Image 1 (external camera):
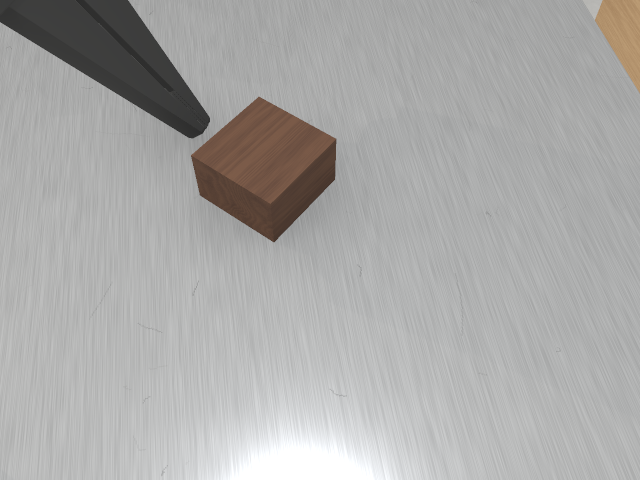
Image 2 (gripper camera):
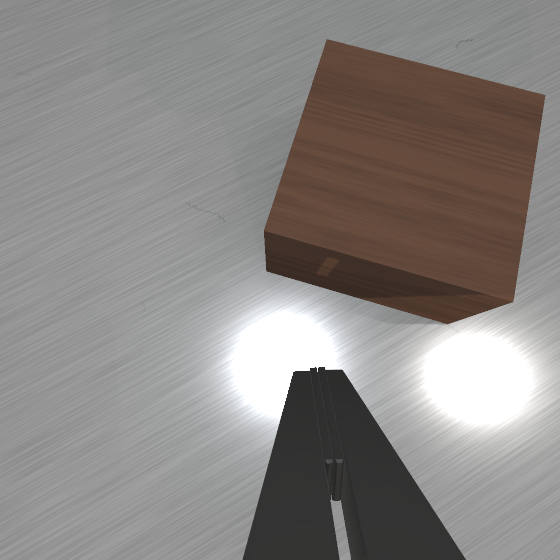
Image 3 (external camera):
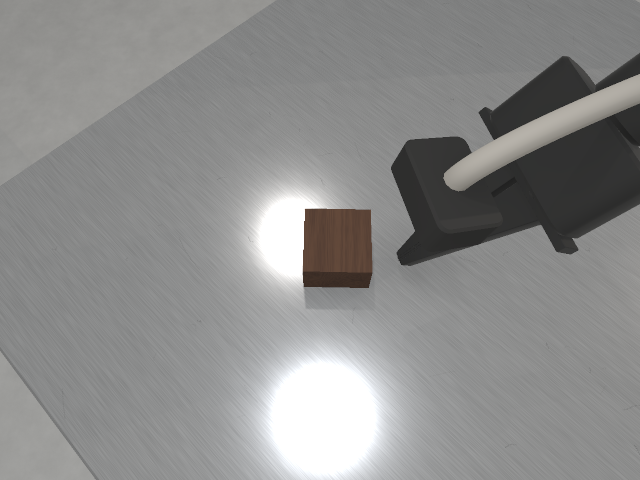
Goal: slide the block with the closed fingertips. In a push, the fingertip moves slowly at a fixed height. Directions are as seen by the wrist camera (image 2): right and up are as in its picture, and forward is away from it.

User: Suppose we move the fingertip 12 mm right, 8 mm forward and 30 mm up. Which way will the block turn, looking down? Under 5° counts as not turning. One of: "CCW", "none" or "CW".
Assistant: none

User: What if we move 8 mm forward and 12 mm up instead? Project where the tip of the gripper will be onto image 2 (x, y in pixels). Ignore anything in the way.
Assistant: [313, 329]

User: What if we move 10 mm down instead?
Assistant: [316, 428]

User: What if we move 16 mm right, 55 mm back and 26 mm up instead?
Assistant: [540, 256]
